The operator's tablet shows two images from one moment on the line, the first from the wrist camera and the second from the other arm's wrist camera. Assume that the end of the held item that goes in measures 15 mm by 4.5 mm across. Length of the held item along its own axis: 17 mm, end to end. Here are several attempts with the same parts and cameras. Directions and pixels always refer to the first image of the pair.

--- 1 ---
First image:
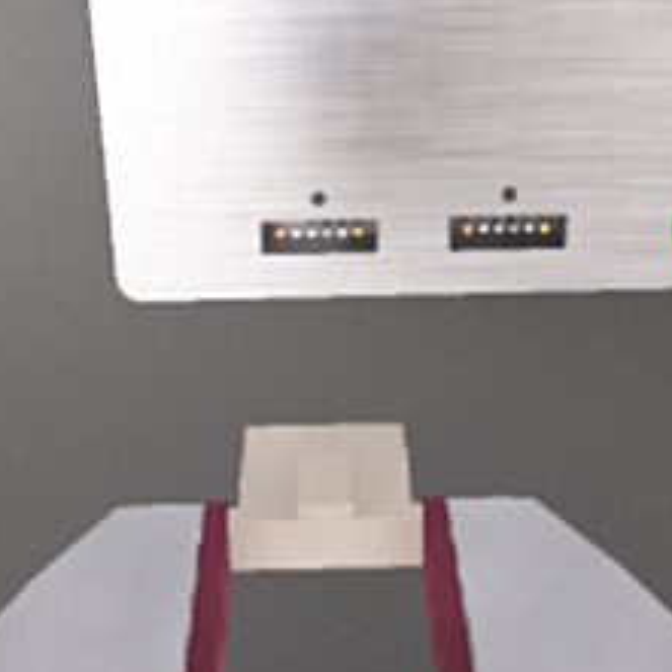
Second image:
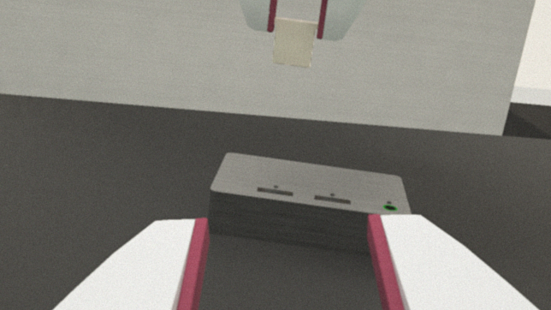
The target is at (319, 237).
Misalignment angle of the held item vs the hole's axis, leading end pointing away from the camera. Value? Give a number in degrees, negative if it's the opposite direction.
0
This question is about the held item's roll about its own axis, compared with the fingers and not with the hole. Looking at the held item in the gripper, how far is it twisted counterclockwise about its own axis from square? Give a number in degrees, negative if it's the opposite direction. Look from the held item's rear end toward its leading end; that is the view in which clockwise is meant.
0
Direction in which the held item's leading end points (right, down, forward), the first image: [-0.01, -0.47, 0.88]

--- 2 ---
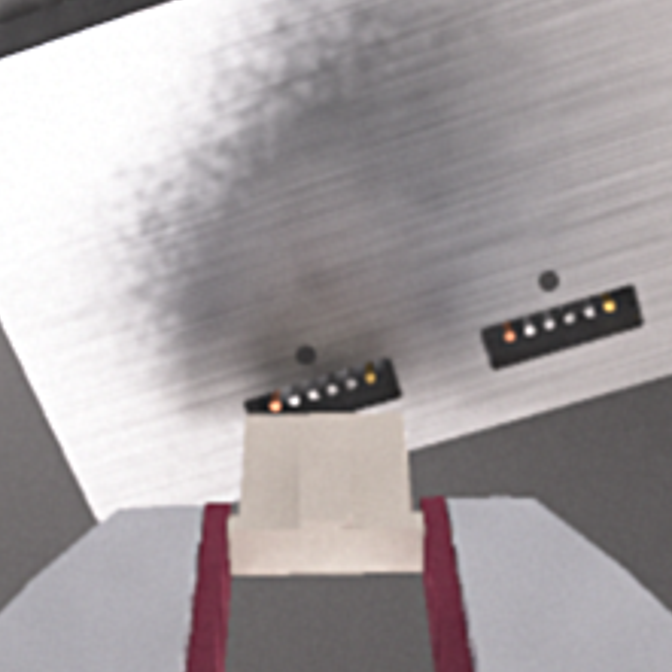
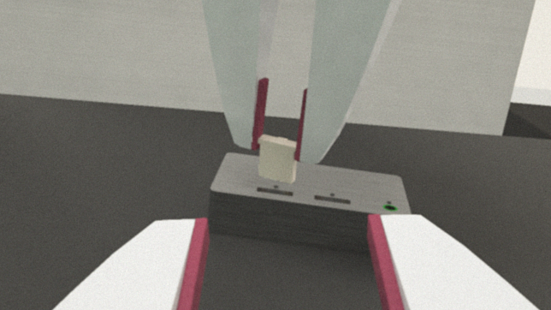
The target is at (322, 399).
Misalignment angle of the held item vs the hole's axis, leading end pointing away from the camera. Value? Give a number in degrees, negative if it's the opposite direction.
-8
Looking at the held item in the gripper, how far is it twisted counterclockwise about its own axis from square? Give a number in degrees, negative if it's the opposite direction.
0
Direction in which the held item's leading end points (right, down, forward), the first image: [-0.01, -0.58, 0.81]

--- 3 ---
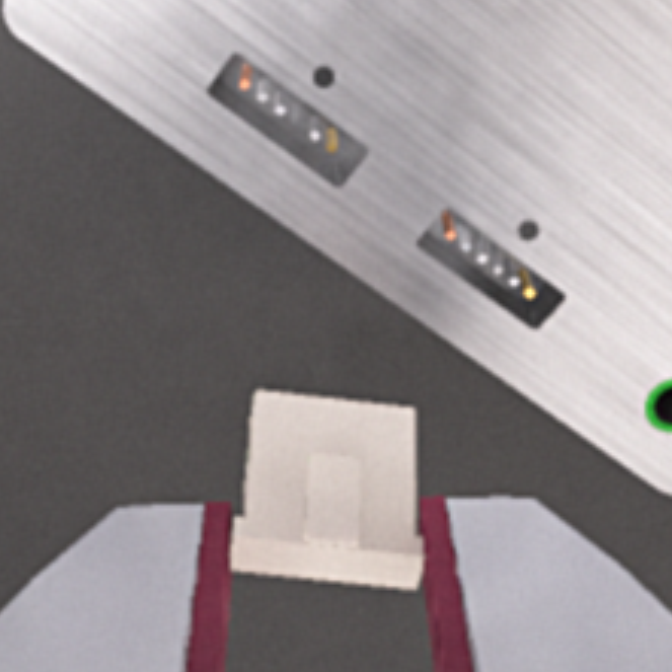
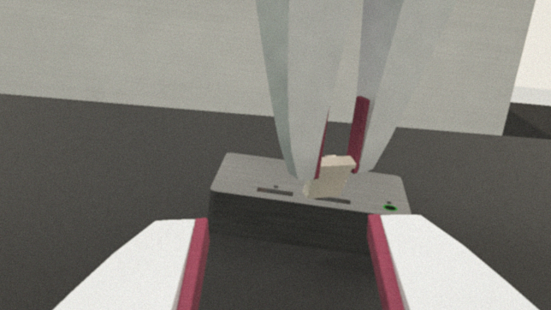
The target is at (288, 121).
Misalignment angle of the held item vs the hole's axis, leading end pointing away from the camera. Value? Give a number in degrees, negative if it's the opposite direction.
-20
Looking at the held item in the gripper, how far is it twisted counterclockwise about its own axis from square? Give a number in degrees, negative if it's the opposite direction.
-8
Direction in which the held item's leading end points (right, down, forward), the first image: [0.04, -0.75, 0.66]

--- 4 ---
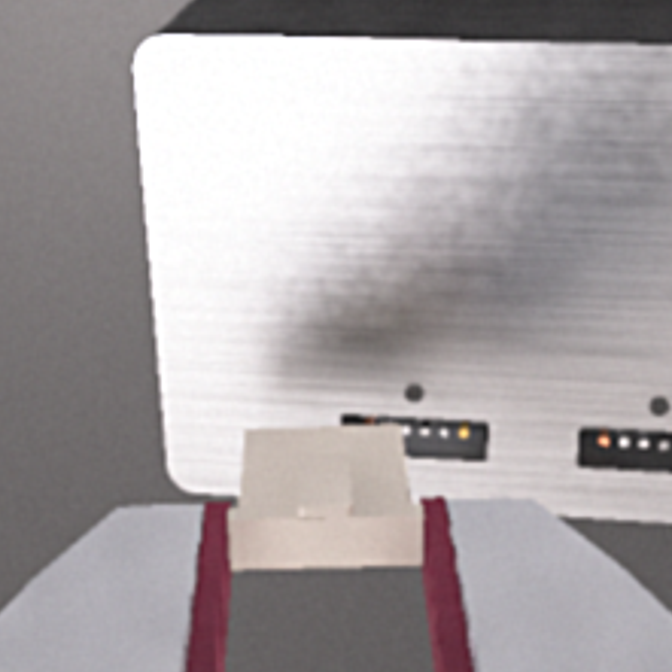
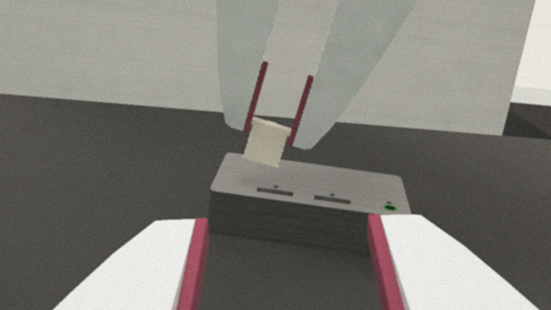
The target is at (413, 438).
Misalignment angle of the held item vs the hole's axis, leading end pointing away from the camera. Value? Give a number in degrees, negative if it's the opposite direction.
3
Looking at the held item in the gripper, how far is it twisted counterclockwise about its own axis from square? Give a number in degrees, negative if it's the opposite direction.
0
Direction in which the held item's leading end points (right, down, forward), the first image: [-0.02, -0.45, 0.89]

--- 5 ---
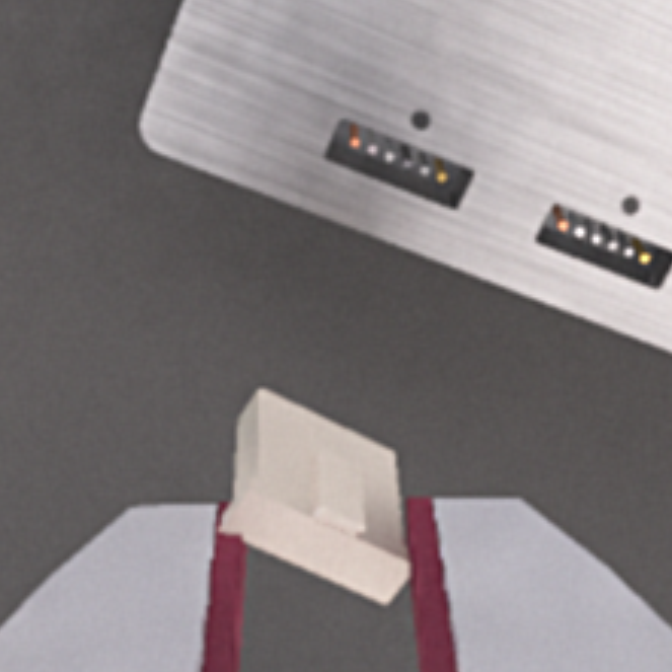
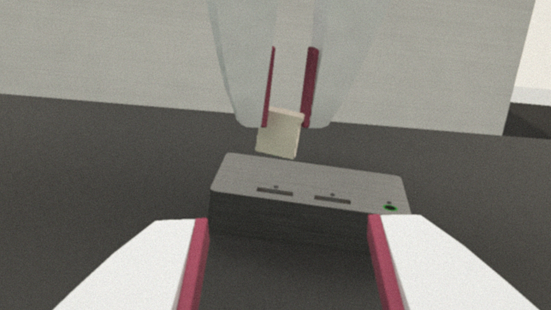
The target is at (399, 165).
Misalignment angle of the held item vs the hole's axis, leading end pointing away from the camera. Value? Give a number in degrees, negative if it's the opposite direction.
-4
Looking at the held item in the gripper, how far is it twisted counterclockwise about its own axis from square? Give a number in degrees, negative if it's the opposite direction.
-32
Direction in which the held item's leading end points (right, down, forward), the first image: [-0.02, -0.54, 0.84]

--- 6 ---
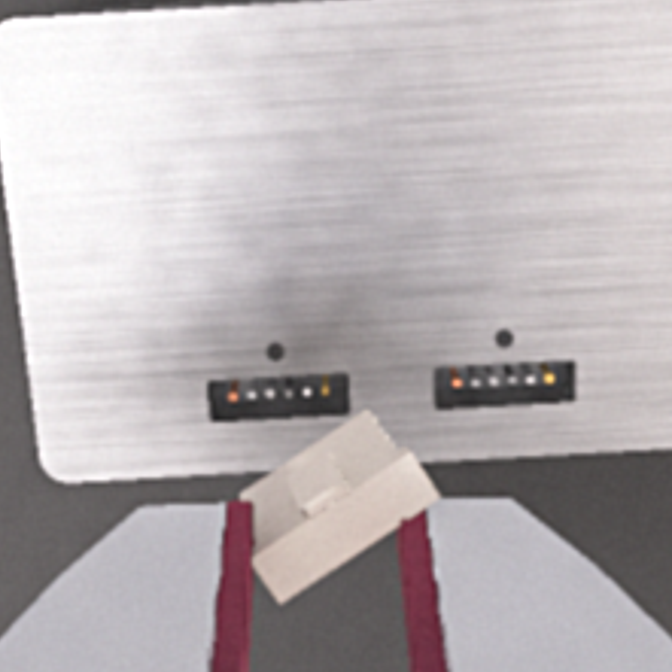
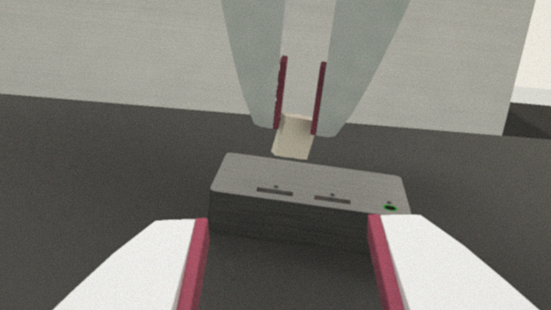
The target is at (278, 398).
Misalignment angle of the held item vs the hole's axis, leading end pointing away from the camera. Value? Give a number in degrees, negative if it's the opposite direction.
4
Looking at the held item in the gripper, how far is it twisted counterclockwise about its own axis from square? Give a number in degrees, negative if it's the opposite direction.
31
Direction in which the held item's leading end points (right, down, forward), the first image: [-0.16, -0.25, 0.96]
